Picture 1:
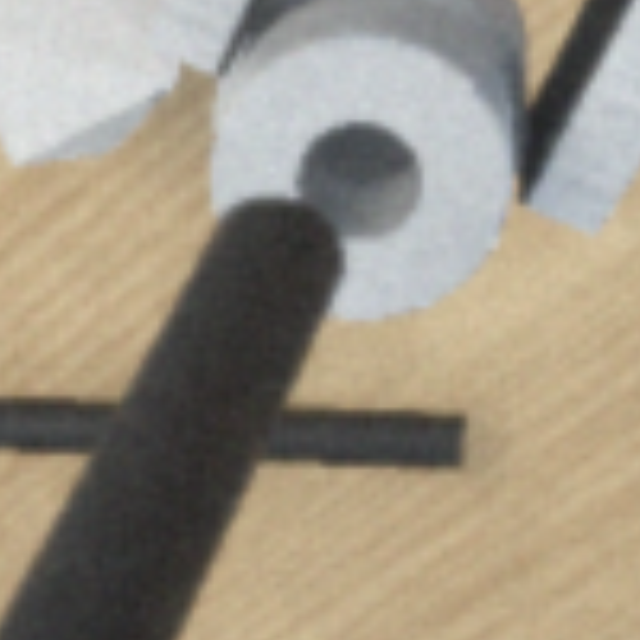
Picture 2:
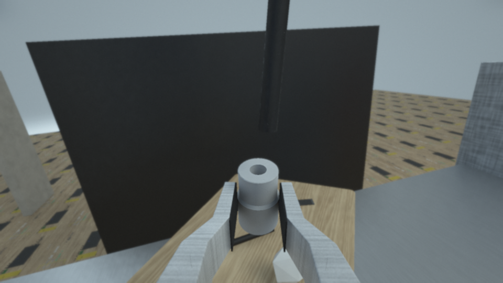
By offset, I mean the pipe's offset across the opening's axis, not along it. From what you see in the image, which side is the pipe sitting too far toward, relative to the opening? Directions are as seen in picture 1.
The left
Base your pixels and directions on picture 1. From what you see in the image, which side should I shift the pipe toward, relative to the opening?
The right
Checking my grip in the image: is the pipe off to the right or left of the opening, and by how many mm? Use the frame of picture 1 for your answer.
Left, 5 mm
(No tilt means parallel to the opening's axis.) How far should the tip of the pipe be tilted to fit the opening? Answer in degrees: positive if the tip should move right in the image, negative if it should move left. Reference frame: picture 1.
-7°
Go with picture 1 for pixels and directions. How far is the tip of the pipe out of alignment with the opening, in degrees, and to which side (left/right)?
7 degrees, right
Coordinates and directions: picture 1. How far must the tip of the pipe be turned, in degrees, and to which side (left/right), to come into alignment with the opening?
7 degrees, left
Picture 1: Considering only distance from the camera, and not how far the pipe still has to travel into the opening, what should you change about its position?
Move it farther from the camera
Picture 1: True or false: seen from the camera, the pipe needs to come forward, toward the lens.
False
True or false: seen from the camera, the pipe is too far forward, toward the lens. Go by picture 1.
True
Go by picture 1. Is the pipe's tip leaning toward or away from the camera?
It's leaning toward the camera.
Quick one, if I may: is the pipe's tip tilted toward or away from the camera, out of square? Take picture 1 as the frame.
Toward
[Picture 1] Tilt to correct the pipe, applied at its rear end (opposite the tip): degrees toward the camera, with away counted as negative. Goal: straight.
12°
